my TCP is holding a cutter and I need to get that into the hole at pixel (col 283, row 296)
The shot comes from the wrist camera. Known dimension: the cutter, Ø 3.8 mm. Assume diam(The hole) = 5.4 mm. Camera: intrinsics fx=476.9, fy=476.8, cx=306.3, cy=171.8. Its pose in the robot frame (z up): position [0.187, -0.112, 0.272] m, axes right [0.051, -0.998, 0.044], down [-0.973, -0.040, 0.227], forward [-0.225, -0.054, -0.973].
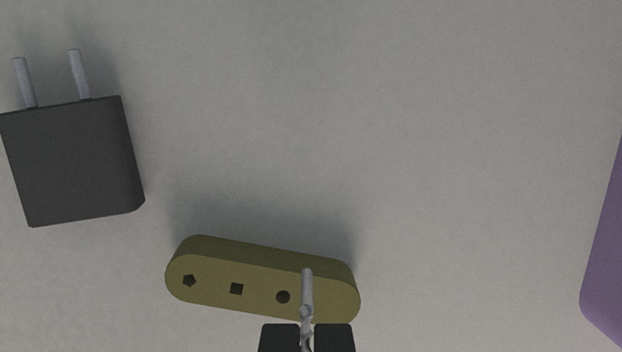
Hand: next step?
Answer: Swing the cutter's back end 2° right and 2° farther from the camera, pivoting on its leading end. Move the cutter 8.4 mm left and 16.8 mm farther from the camera. Then guide it straight in.
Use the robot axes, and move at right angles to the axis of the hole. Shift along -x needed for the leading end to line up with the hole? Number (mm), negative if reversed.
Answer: 17.5
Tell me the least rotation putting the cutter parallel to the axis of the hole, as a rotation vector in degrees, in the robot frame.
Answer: [3, -2, 0]
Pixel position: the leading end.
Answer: (306, 273)
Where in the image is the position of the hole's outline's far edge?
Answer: (283, 303)
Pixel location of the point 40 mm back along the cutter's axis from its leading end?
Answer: (306, 337)
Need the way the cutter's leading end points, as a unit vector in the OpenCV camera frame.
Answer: [0.00, -0.19, 0.98]
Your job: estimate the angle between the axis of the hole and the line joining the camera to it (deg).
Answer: 28°
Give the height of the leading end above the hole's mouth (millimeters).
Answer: 16.5 mm
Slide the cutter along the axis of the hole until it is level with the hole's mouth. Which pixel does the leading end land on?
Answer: (304, 253)
